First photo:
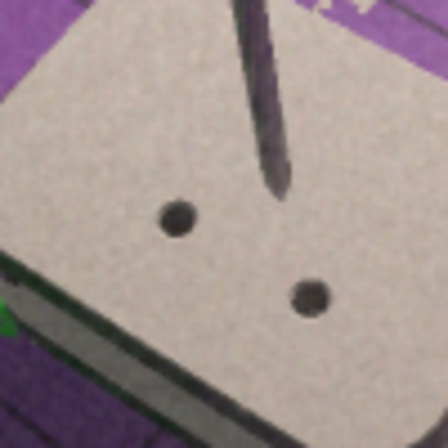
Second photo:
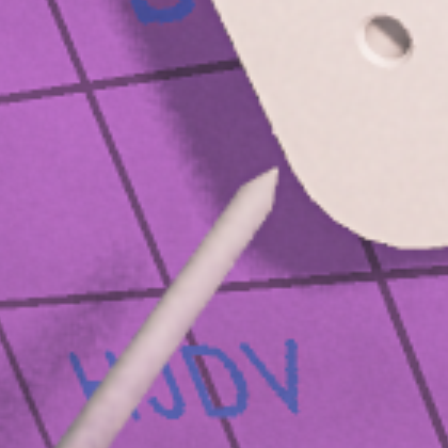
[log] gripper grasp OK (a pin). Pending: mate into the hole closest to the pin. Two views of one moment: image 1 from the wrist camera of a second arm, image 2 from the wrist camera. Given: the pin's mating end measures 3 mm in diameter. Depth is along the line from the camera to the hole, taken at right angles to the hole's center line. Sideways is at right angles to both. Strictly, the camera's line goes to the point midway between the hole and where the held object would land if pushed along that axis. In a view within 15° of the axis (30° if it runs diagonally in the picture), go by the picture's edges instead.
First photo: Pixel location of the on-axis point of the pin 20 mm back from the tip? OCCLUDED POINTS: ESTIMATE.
(263, 93)
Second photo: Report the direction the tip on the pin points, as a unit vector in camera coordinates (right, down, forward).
[0.51, -0.40, 0.76]
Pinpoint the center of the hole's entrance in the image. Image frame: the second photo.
(384, 41)
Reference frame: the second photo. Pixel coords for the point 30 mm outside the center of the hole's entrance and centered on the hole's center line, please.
(252, 208)
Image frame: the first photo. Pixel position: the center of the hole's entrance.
(309, 299)
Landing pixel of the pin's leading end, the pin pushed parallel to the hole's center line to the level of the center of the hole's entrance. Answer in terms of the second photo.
(375, 44)
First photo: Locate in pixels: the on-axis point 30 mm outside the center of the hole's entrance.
(277, 157)
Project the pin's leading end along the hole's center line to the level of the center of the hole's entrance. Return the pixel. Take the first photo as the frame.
(305, 306)
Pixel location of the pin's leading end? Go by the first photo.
(281, 200)
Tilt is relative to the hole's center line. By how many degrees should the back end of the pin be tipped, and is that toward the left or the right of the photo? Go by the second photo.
2.2°, toward the left.
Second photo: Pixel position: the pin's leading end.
(275, 170)
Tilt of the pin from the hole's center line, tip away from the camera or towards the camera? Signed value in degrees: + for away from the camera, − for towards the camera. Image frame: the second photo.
-1.4
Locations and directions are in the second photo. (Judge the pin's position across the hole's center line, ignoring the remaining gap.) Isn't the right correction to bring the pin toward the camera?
Yes
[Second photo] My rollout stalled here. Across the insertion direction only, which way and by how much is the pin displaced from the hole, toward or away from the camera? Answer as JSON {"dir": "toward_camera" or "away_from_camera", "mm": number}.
{"dir": "away_from_camera", "mm": 1}
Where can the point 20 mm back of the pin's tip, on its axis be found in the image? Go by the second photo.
(177, 310)
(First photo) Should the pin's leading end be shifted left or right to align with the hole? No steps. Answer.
right
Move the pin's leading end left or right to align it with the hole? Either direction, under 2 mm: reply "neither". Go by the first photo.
neither
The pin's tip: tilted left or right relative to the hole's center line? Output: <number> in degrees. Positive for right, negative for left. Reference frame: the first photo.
-1.8
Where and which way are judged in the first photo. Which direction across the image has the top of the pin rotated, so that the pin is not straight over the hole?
Right
